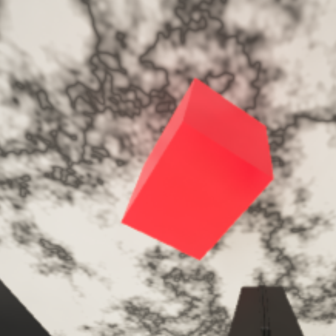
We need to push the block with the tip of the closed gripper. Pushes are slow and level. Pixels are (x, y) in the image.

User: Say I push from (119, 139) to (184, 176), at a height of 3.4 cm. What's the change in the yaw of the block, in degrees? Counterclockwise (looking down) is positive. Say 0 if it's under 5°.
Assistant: 0
